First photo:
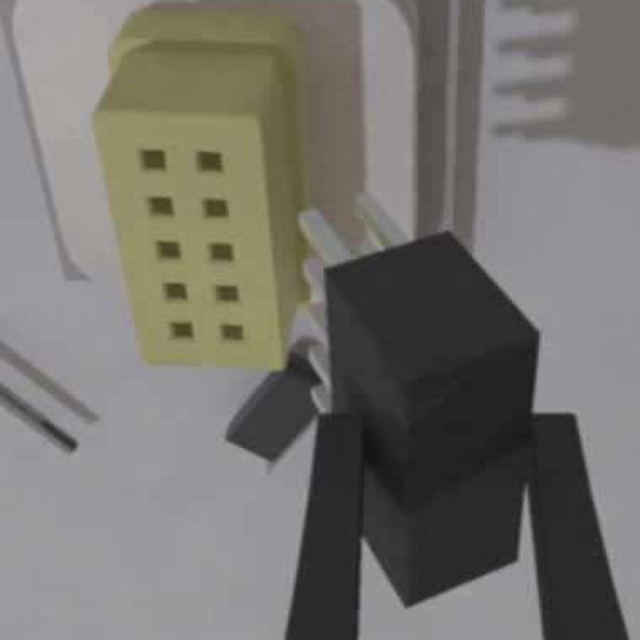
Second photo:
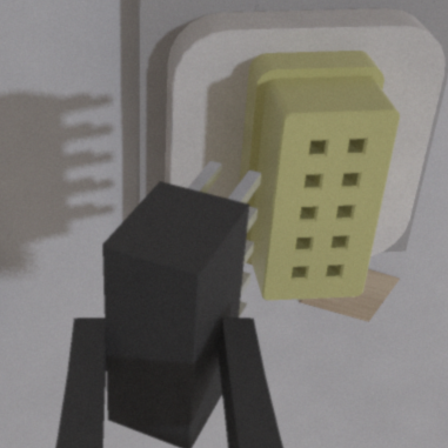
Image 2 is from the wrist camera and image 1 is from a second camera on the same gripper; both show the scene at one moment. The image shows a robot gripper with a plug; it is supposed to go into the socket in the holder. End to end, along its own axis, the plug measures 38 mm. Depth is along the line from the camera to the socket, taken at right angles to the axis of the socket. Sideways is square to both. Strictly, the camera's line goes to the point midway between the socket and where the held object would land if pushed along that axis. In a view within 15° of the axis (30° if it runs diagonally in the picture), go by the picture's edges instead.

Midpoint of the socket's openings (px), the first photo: [195, 252]
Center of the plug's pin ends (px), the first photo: [339, 301]
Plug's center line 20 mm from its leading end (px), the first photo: [402, 389]
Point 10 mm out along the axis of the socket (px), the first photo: [181, 296]
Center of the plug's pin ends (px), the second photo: [229, 240]
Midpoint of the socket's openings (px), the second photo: [326, 213]
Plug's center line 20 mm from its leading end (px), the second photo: [190, 295]
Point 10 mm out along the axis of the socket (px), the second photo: [339, 240]
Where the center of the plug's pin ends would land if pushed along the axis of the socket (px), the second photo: [222, 215]
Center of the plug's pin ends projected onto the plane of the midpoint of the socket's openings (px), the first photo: [346, 262]
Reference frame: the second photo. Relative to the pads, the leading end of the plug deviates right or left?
Right
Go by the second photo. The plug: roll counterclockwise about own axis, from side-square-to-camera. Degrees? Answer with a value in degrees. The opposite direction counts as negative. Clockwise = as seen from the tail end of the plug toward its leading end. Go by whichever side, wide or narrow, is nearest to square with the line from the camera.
24
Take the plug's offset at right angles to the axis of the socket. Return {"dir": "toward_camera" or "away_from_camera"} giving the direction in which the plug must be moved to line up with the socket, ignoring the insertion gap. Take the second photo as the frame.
{"dir": "away_from_camera"}
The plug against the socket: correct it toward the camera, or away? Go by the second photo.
away
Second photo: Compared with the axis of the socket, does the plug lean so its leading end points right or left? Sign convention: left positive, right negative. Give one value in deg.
-28
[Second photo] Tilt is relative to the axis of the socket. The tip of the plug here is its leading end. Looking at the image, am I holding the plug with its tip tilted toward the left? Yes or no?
No
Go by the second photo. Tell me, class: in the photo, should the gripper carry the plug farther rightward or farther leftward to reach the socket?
It should carry it farther rightward.
